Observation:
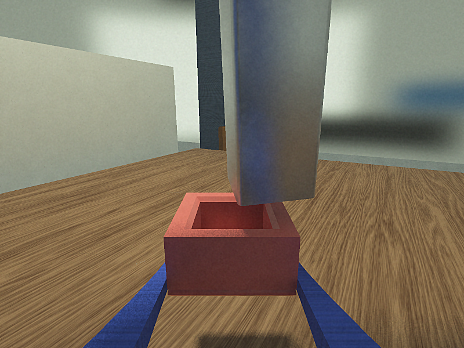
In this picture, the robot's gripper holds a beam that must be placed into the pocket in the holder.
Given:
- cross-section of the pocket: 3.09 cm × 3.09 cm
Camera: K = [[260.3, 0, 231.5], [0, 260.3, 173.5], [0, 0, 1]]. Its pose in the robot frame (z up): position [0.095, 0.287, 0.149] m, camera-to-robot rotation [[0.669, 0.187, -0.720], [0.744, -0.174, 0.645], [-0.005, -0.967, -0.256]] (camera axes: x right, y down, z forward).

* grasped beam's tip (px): [267, 185]
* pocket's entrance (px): [232, 210]
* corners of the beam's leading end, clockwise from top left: [227, 175], [288, 169], [316, 197], [238, 206]
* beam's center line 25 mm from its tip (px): [267, 126]
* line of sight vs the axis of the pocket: 67 degrees
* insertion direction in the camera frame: [0.00, 0.97, 0.26]
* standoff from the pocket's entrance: 10.6 mm
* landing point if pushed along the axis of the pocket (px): [266, 209]
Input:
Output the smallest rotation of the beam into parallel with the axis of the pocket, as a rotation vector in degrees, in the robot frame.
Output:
[-6, -4, 0]
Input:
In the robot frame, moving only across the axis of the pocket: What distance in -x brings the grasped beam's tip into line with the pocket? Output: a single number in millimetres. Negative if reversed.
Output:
8.8
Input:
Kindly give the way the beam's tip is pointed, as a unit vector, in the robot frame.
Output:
[-0.07, 0.11, -0.99]
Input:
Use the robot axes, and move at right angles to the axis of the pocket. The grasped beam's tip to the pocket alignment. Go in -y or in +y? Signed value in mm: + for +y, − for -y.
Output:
-12.0
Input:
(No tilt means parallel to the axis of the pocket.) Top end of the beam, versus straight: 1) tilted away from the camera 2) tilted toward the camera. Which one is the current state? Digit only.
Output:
2
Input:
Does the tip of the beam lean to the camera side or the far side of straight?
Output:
It leans to the far side, by 7°.
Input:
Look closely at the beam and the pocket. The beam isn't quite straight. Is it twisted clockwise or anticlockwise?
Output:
anticlockwise
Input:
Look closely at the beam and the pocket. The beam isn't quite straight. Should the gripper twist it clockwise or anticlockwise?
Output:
clockwise
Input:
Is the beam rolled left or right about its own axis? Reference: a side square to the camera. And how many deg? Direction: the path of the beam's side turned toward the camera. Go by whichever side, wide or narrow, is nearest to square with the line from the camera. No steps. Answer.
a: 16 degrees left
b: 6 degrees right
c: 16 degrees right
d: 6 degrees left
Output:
c
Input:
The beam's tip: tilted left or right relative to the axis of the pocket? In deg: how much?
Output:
2 degrees right
